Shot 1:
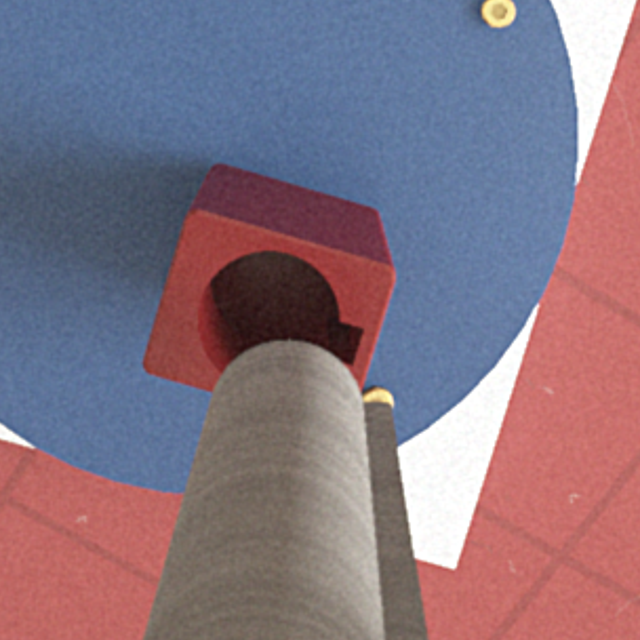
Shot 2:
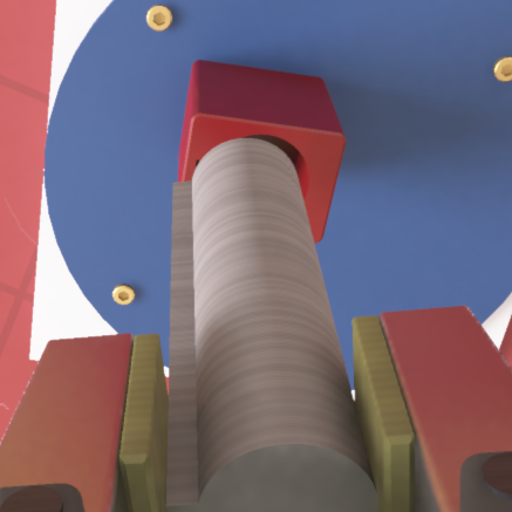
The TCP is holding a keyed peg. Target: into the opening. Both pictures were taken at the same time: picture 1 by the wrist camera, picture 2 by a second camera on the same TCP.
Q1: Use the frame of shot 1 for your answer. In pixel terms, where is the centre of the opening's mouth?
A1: (268, 321)

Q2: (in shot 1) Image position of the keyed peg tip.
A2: (286, 417)

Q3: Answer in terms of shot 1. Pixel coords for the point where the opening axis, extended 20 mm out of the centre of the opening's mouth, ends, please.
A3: (260, 388)

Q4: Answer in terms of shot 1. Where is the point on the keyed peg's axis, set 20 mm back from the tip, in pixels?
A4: (278, 511)

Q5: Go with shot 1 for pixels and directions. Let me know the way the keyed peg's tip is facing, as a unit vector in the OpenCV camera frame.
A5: [0.00, -0.04, 1.00]

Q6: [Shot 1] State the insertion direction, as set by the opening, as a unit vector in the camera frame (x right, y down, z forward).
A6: [-0.01, -0.06, 1.00]

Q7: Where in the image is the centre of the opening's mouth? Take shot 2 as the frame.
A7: (259, 181)

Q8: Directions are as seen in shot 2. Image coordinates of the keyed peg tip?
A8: (244, 188)

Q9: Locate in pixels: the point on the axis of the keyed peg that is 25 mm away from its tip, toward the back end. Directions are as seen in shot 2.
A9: (255, 271)

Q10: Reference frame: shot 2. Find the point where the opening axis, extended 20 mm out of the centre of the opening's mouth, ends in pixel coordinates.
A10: (266, 235)

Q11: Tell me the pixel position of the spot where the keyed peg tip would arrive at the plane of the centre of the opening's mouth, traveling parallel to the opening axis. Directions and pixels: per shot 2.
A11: (241, 153)

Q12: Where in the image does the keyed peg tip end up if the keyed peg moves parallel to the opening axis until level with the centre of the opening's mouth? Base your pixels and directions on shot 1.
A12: (289, 366)

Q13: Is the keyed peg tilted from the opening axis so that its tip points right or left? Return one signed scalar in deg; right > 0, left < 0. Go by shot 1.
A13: 1

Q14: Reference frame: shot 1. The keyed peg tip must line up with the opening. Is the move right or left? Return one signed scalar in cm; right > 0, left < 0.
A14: -0.29

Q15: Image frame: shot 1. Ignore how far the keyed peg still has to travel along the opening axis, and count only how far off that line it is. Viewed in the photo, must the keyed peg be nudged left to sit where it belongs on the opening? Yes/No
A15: Yes

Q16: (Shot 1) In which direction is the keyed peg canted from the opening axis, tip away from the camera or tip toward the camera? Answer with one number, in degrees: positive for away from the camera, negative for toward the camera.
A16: 1

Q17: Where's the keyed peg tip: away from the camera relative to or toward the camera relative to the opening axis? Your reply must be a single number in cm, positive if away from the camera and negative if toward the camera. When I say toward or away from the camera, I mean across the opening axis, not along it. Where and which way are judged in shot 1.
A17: 0.52

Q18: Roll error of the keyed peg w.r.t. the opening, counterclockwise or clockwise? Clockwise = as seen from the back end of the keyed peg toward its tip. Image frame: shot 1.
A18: Counterclockwise

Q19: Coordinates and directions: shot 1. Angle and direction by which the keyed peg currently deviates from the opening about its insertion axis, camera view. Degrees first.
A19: 14° counterclockwise

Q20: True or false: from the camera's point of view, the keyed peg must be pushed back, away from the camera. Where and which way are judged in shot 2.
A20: True

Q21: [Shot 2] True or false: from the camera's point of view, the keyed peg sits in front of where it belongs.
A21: True
